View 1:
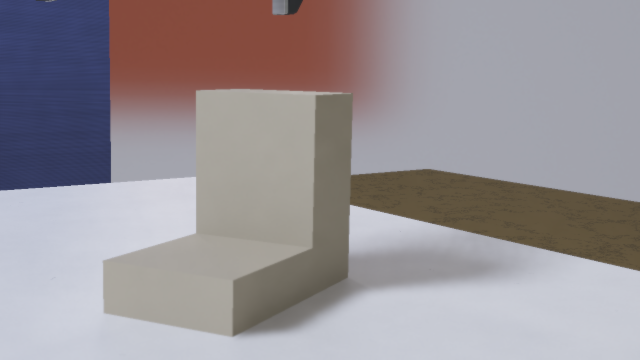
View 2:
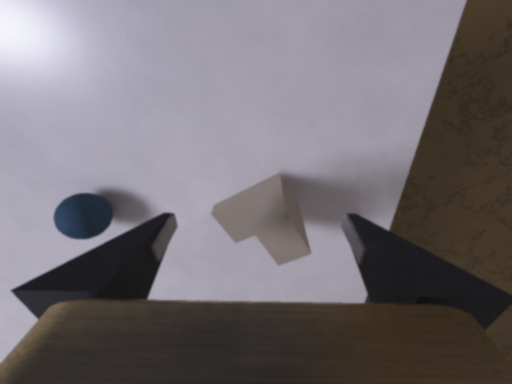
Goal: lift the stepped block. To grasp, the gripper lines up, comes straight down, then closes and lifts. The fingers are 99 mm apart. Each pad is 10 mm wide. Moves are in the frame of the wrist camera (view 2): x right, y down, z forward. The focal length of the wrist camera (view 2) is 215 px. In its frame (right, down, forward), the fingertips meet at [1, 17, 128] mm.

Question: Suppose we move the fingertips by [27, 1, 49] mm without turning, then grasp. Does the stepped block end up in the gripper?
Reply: No
